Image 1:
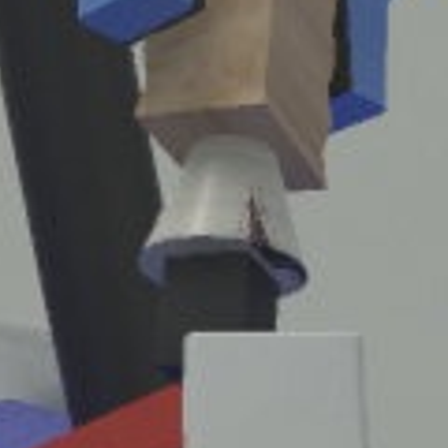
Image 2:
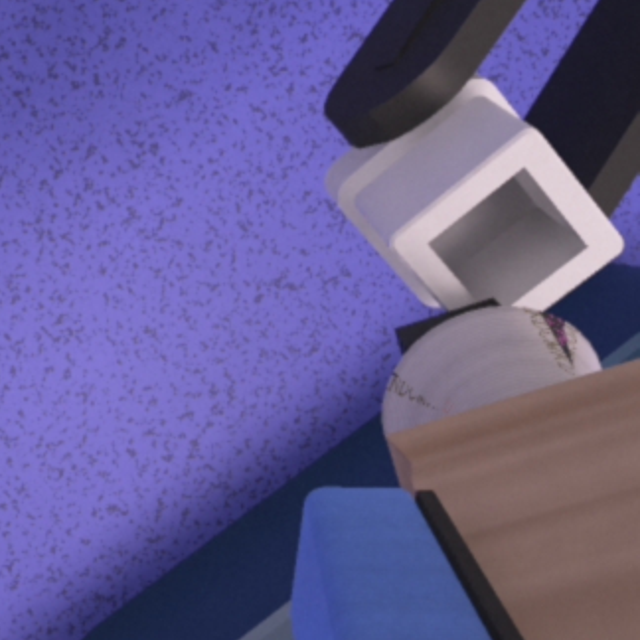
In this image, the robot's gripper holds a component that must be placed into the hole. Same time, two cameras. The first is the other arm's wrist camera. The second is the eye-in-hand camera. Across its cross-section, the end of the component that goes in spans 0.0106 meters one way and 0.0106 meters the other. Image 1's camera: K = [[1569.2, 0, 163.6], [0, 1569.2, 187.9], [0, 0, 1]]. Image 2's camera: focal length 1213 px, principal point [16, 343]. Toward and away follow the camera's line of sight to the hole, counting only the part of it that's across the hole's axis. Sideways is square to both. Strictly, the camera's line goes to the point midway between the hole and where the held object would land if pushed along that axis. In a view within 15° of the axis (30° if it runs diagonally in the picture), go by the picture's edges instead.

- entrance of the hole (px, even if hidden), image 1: [269, 358]
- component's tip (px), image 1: [212, 378]
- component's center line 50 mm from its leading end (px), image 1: [248, 4]
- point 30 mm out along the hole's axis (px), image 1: [262, 111]
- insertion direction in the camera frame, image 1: [0.00, 0.91, -0.41]
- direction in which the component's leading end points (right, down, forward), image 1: [-0.10, 0.91, -0.41]
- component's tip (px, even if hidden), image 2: [453, 355]
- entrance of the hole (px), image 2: [507, 245]
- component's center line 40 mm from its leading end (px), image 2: [598, 542]
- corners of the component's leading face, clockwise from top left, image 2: [395, 328], [489, 298], [511, 381], [419, 409]
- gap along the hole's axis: 1 mm
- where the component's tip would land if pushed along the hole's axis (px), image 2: [449, 349]
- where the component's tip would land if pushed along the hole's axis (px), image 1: [212, 390]
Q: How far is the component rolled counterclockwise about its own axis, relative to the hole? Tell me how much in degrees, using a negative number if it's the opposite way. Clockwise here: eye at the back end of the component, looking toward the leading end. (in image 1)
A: -23
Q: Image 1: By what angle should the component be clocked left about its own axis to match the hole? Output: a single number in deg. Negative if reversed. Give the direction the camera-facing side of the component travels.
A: -23
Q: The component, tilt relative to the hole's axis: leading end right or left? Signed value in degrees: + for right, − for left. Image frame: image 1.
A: -6
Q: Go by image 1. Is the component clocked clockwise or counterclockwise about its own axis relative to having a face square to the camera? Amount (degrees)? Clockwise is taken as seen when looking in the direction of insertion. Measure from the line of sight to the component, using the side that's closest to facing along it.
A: clockwise, 23°
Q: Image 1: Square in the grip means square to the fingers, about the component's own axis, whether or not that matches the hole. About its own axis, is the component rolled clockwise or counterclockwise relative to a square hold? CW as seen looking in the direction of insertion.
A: counterclockwise
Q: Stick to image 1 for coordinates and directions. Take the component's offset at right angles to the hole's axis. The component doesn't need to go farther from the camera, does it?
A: No, it doesn't.
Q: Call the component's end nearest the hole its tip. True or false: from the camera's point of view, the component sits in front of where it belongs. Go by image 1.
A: False
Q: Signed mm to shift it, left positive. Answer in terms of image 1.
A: -6 mm
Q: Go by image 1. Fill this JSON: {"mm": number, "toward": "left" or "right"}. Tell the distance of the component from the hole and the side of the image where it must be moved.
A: {"mm": 6, "toward": "right"}
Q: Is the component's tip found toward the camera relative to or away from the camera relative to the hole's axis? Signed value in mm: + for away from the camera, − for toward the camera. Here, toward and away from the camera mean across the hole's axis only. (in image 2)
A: 5
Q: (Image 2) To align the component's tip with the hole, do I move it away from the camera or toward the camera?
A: toward
